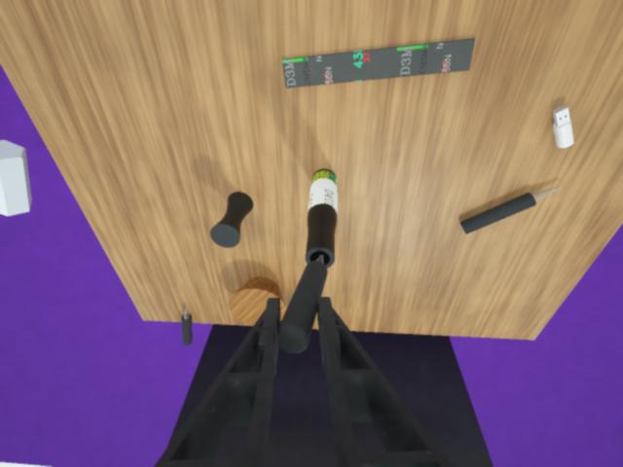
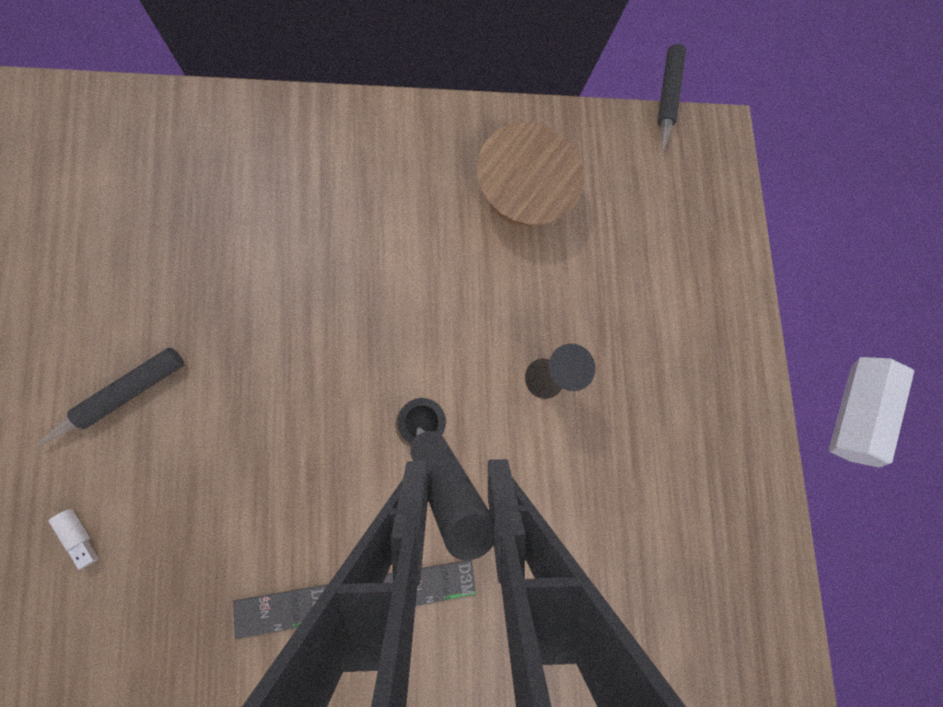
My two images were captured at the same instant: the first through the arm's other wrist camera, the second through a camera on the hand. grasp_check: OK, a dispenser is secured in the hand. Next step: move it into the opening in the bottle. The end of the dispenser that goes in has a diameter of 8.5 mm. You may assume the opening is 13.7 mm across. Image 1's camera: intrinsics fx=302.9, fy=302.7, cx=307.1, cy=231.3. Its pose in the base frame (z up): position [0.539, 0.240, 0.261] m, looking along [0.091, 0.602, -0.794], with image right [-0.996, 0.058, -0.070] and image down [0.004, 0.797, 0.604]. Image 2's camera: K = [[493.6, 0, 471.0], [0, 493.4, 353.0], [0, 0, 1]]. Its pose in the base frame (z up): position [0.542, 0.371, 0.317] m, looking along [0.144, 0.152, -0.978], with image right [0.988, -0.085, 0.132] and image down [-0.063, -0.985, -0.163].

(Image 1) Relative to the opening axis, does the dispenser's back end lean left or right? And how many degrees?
Left, 7°
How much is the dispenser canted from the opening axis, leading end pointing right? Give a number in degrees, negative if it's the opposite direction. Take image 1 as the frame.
7
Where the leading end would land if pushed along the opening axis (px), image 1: (321, 255)
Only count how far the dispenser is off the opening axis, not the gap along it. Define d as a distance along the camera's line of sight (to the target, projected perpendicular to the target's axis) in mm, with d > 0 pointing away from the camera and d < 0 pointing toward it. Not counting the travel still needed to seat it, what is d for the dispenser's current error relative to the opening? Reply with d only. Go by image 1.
-3.0
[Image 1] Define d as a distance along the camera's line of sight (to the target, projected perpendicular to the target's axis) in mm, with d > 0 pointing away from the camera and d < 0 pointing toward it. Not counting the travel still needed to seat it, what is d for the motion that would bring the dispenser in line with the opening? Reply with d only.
3.0
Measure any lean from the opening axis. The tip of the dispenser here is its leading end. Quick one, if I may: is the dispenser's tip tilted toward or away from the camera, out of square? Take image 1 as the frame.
Away
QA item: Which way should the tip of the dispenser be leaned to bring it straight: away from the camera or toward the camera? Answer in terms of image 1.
The tip should be leaned 18° toward the camera.
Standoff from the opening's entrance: 0.4 mm
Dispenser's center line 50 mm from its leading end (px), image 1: (307, 294)
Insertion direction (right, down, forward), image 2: [-0.13, 0.16, 0.98]
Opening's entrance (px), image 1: (319, 258)
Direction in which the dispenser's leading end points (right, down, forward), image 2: [-0.25, -0.16, 0.96]
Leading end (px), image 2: (419, 429)
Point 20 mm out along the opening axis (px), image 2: (423, 420)
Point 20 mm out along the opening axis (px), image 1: (318, 280)
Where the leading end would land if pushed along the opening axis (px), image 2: (418, 429)
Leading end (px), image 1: (321, 255)
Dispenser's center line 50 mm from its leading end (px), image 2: (443, 478)
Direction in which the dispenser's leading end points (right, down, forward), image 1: [0.18, -0.31, 0.93]
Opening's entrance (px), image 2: (421, 422)
